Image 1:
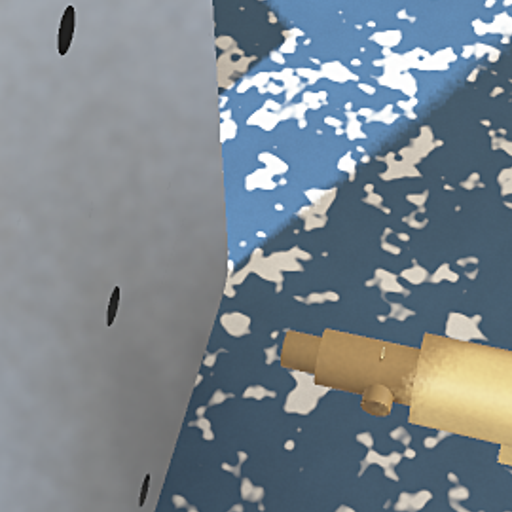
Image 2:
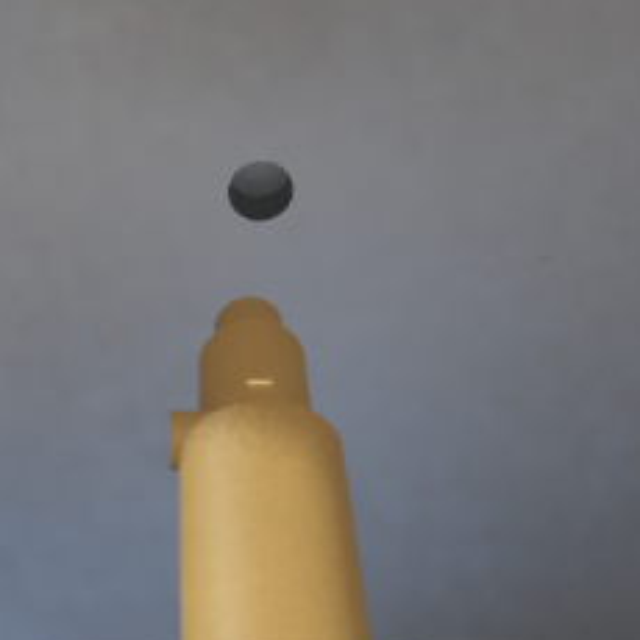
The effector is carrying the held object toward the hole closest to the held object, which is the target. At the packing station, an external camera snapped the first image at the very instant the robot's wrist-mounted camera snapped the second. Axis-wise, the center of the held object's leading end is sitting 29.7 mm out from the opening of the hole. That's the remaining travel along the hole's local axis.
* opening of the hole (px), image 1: [113, 306]
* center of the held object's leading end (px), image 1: [284, 348]
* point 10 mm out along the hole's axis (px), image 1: [171, 319]
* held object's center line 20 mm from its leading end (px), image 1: [410, 376]
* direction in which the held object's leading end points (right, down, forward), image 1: [-0.95, -0.18, 0.24]
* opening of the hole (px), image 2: [260, 191]
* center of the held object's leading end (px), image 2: [248, 325]
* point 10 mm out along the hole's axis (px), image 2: [265, 242]
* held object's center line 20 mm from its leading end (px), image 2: [259, 473]
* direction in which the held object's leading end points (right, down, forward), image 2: [0.00, -0.71, 0.71]
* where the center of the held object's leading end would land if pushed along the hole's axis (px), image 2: [236, 160]
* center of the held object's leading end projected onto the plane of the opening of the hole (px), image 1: [106, 308]
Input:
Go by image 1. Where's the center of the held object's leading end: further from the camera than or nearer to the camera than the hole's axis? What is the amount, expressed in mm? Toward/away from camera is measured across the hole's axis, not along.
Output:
4.3 mm nearer
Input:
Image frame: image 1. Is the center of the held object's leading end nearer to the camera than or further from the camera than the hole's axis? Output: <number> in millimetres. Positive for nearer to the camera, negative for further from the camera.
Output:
4.3
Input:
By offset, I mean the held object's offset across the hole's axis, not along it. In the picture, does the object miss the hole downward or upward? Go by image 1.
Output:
It misses downward in the picture.
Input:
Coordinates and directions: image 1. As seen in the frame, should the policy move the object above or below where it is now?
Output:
Above
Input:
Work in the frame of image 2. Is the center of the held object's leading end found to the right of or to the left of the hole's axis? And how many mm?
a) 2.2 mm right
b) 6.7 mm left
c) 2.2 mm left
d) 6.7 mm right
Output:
c
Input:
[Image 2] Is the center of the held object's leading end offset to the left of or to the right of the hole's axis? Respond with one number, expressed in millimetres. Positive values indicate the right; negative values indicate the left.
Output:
-2.2
